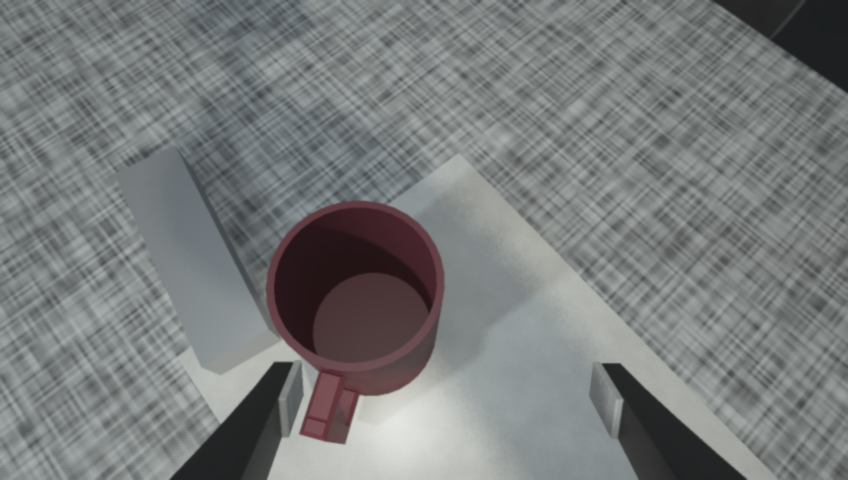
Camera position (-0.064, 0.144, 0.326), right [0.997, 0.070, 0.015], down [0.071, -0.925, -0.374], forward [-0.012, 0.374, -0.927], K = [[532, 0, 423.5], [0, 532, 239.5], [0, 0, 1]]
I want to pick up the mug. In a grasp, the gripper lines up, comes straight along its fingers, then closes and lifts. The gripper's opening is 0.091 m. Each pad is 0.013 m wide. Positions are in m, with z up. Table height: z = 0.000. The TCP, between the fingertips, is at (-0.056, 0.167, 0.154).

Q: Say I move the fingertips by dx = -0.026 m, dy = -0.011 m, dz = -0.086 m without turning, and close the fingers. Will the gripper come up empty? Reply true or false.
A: false

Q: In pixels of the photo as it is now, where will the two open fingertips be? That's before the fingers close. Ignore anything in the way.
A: (280, 422) and (478, 422)

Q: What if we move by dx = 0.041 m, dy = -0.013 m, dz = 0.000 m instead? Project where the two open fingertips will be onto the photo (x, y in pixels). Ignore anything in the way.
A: (431, 431) and (727, 432)

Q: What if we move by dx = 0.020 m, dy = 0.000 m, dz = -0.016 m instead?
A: (370, 387) and (634, 388)
